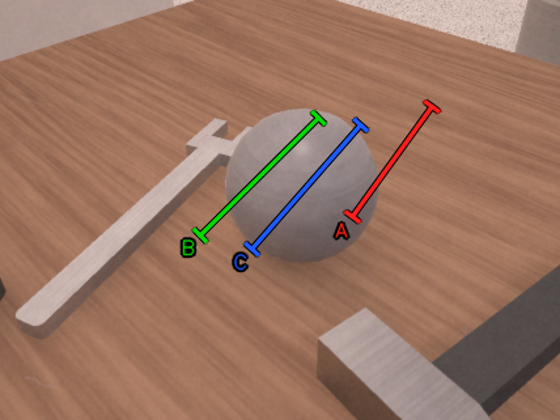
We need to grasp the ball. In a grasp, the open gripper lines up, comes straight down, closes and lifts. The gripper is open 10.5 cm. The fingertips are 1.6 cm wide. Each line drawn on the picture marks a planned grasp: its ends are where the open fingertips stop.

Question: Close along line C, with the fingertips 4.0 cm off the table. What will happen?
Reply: It's held firmly, and lifts cleanly.
